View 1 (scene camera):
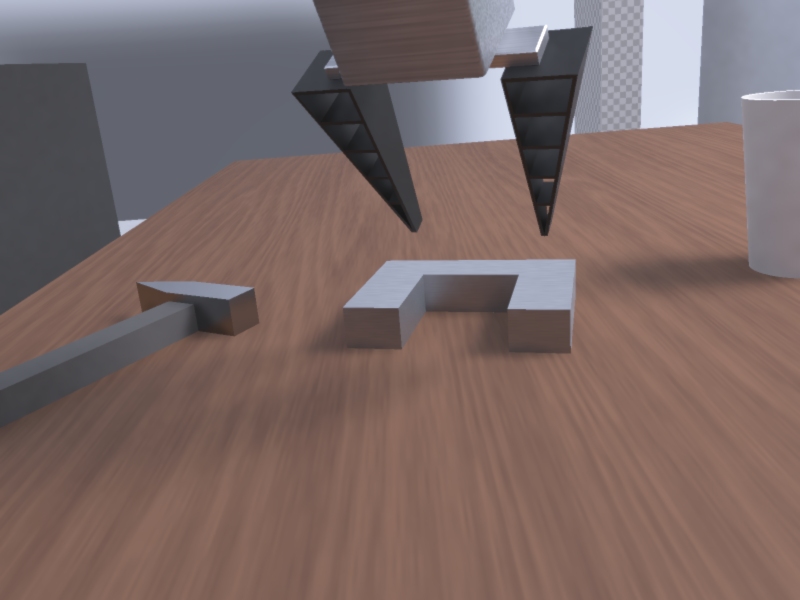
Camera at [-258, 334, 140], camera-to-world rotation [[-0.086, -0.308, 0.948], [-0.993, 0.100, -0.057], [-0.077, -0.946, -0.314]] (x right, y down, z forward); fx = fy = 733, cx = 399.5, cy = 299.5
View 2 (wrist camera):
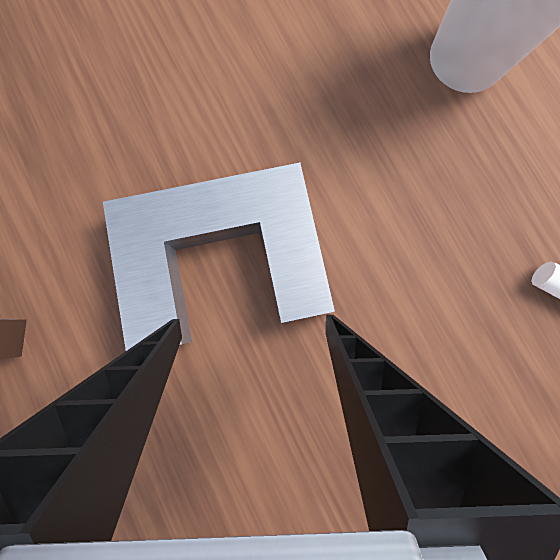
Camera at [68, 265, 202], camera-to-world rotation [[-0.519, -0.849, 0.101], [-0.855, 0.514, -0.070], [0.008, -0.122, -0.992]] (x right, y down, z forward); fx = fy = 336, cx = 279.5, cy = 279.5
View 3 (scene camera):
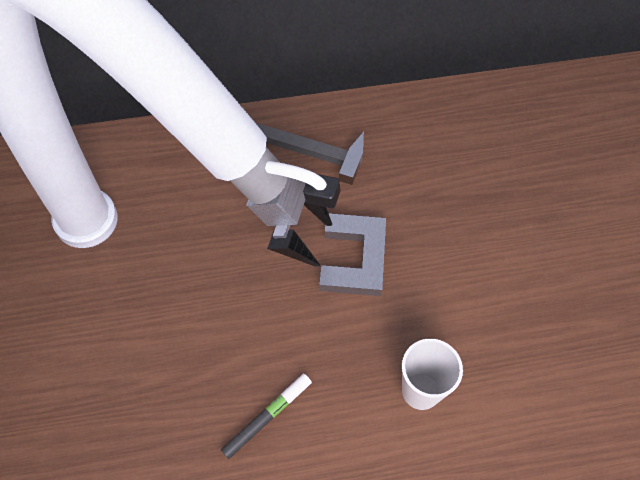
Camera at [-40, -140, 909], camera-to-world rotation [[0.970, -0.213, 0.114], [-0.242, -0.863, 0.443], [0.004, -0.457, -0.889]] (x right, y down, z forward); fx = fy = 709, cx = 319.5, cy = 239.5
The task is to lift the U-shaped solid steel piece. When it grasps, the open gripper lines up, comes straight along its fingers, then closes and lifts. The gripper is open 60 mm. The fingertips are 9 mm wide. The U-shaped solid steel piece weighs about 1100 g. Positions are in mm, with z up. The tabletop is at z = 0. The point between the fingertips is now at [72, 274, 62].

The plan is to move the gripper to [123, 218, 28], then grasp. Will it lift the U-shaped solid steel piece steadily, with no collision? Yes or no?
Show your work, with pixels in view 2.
Open fingertips: [243, 190] and [354, 187]
Their height above the table: 28 mm
Way in: clear.
Between the pads: nothing. They close 4 mm short of it.
Answer: No
